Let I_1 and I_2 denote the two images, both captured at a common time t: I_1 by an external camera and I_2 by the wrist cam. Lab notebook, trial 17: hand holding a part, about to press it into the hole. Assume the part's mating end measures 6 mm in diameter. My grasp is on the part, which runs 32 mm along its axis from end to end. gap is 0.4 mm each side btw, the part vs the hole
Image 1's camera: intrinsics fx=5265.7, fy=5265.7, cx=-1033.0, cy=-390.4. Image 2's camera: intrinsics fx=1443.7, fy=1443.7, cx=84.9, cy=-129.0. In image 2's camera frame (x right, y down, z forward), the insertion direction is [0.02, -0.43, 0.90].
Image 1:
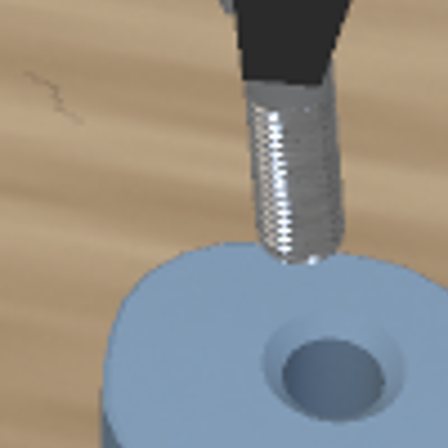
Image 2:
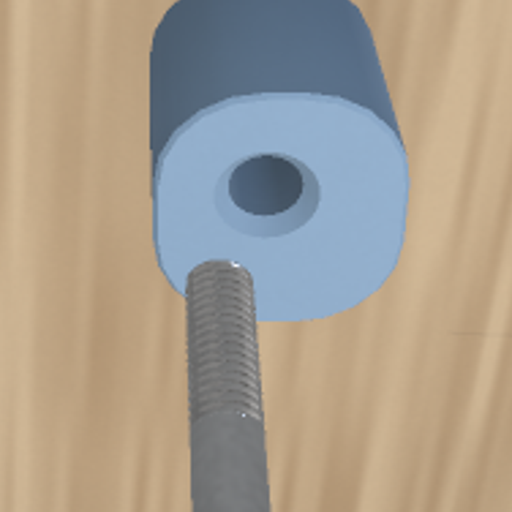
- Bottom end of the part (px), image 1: (300, 234)
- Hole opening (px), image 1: (334, 365)
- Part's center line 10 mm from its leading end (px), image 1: (293, 137)
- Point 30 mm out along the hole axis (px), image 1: (353, 82)
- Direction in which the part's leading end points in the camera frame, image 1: [0.21, 0.73, 0.65]
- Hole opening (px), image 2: (266, 195)
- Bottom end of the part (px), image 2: (219, 282)
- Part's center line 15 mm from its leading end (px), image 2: (226, 427)
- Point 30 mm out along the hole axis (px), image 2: (304, 460)
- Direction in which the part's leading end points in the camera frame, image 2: [0.04, -0.51, 0.86]
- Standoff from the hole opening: 7.9 mm
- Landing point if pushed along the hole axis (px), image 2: (213, 222)
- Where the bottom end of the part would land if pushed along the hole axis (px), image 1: (296, 305)
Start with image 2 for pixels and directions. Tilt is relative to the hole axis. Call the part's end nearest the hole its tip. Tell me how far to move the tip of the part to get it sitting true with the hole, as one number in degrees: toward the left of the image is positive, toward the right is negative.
2°
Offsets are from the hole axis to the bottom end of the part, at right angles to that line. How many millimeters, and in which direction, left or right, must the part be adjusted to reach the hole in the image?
5.1 mm, right
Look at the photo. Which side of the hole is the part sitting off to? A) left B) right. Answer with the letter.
A
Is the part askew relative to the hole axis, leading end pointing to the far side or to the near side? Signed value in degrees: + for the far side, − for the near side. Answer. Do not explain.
-5
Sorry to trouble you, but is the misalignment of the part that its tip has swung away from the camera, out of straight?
No
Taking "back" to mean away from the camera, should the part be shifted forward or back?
forward
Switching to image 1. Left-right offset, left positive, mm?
2.8 mm
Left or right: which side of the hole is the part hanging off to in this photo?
left
